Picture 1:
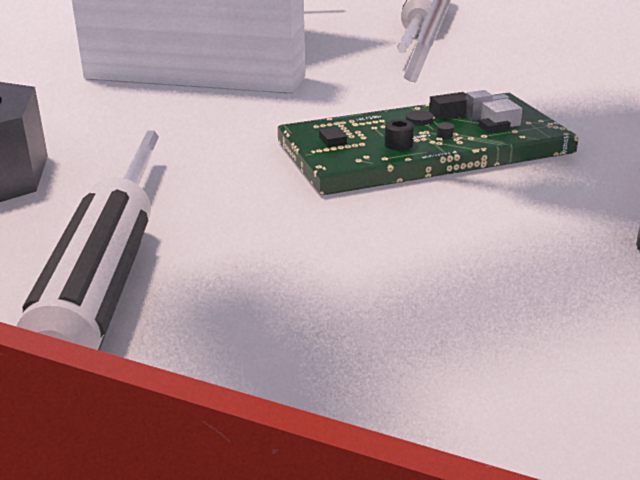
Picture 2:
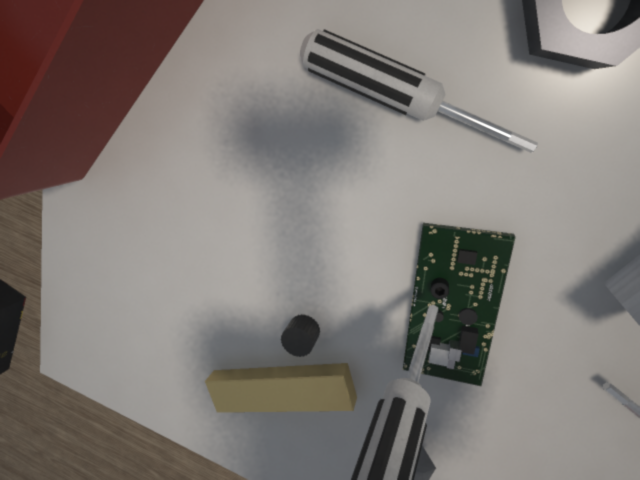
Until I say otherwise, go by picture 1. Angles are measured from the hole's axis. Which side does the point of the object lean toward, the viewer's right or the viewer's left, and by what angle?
The viewer's left, 19°

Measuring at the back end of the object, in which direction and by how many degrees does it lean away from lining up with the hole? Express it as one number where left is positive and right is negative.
-19°

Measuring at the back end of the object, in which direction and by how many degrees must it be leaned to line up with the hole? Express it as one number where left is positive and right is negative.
+19°

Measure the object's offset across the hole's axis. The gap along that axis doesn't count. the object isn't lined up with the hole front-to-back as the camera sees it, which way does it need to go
back, away from the camera

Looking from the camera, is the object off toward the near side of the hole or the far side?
Near side

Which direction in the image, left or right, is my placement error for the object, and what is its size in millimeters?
Right, 2 mm
